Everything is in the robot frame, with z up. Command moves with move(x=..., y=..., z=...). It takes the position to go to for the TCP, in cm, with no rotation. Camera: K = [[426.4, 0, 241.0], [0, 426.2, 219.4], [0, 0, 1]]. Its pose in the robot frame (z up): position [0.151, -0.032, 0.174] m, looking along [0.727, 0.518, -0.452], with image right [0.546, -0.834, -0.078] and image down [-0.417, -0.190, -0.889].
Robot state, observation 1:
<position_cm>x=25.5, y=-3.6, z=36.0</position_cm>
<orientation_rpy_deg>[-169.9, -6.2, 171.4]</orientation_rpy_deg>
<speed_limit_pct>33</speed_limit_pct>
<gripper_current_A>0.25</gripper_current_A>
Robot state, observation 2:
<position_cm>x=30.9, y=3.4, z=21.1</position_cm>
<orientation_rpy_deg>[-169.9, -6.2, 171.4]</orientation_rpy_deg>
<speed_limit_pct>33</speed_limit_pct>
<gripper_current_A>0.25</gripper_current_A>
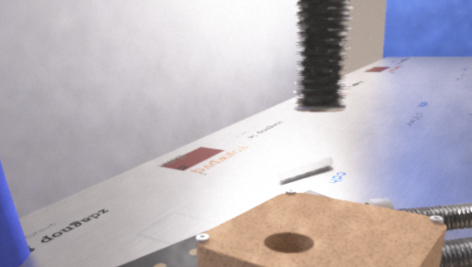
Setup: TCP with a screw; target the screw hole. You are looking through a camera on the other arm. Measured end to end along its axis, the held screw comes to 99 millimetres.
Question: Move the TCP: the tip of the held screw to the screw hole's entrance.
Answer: move(x=29.4, y=4.0, z=16.1)
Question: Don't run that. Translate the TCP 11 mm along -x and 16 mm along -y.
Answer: move(x=29.8, y=1.8, z=21.1)
